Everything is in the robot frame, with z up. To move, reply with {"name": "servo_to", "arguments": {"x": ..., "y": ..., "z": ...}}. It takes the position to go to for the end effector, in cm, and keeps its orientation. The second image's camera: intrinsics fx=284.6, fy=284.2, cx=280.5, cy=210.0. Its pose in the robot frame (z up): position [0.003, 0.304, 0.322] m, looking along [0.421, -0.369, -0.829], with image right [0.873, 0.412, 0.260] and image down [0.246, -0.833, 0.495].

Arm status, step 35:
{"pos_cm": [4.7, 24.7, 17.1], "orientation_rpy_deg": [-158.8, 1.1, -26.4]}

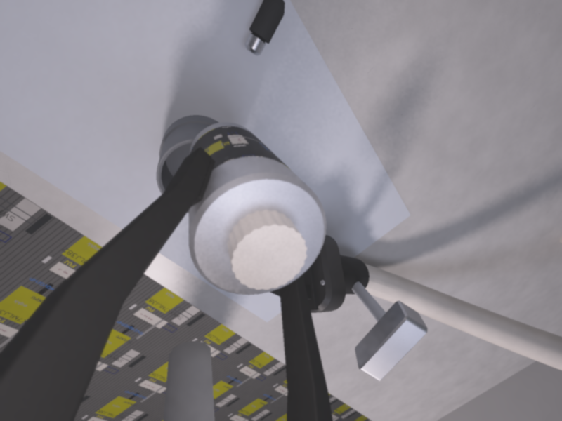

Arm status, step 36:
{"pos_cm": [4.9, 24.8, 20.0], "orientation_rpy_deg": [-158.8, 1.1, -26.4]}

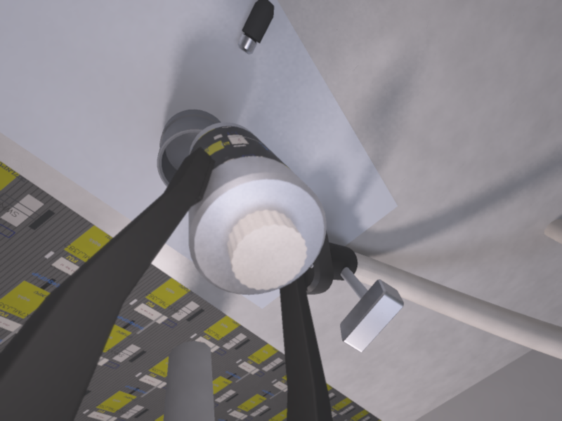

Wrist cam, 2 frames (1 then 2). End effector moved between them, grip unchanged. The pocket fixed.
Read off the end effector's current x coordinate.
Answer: 4.9
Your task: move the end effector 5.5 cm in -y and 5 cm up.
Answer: {"name": "servo_to", "arguments": {"x": 4.9, "y": 19.3, "z": 25.0}}
